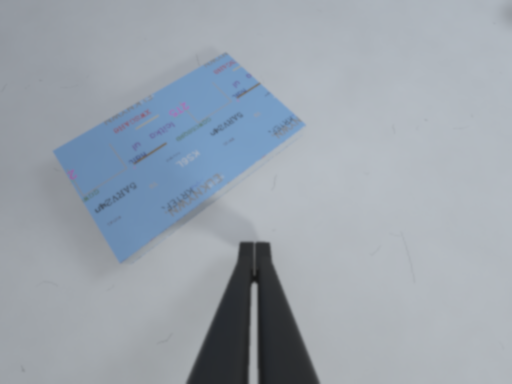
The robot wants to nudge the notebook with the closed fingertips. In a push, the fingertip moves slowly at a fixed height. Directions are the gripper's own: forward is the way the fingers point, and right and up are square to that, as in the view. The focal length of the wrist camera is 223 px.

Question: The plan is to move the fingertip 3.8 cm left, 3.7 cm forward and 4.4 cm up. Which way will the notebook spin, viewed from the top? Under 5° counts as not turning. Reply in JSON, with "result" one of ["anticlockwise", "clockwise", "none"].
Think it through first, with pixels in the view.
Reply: The push goes from (254, 248) to (198, 159).
In the view, it goes mostly up.
The center of mass is at (185, 142).
The push's line passes through the center of mass.
Pushing up, through the center of mass, slides it with almost no turn.
Answer: {"result": "none"}

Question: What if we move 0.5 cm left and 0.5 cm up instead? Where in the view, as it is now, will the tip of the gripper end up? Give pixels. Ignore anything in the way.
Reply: (245, 240)

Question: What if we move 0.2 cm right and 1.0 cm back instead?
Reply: (258, 258)

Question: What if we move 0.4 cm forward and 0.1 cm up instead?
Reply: (254, 243)

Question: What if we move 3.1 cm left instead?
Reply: (201, 247)
